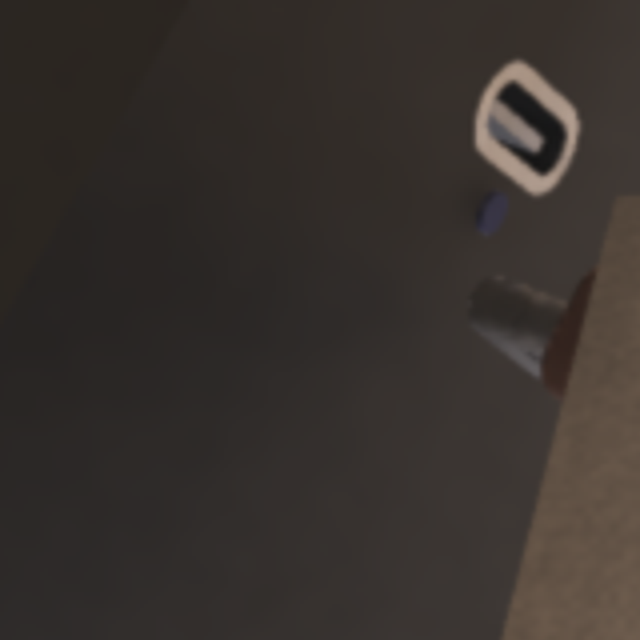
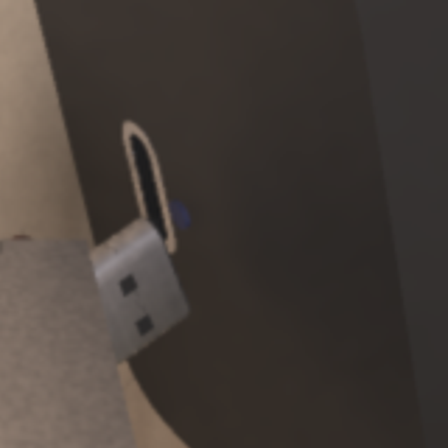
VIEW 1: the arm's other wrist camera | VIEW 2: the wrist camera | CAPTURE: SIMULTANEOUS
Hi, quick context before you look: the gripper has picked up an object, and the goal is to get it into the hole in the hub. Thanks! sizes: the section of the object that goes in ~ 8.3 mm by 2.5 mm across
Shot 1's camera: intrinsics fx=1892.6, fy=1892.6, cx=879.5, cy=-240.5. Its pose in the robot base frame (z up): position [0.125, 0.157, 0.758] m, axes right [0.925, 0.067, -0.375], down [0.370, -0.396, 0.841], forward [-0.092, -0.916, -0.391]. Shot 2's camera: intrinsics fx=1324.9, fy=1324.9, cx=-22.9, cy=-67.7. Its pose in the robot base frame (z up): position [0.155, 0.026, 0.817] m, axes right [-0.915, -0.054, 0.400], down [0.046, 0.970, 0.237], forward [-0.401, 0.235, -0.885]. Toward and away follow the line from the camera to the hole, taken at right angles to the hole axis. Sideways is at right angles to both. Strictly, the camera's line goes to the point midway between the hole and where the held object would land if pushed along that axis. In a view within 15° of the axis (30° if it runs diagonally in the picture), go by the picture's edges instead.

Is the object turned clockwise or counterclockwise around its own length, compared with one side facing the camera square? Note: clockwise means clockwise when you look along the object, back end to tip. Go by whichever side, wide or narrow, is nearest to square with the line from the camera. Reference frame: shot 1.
clockwise
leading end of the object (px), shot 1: (514, 325)
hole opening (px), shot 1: (527, 129)
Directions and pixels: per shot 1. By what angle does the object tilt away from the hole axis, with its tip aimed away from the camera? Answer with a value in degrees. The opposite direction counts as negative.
9
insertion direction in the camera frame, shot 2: [0.89, -0.35, 0.31]
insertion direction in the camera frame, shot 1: [-0.90, -0.23, 0.38]
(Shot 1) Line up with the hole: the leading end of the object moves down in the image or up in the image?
up
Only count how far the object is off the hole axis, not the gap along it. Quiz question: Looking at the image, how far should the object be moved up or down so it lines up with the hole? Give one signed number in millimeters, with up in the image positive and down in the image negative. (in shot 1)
+8.5 mm
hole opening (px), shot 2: (149, 187)
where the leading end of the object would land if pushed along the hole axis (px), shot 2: (217, 239)
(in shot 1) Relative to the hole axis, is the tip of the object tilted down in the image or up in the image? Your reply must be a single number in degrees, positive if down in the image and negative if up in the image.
1
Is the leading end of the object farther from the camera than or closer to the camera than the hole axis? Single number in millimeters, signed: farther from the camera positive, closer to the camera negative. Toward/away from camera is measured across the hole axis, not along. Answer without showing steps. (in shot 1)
-0.9
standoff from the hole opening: 3.8 mm
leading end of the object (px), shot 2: (168, 264)
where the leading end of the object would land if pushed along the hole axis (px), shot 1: (447, 298)
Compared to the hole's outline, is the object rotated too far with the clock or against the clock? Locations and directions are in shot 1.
with
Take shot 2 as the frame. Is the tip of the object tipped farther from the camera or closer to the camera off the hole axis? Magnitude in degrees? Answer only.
closer, 5°
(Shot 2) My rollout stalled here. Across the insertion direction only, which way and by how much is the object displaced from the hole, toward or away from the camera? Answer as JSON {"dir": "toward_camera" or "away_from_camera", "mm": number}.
{"dir": "toward_camera", "mm": 7.0}
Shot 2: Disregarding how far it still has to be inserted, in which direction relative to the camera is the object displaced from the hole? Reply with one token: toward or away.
toward
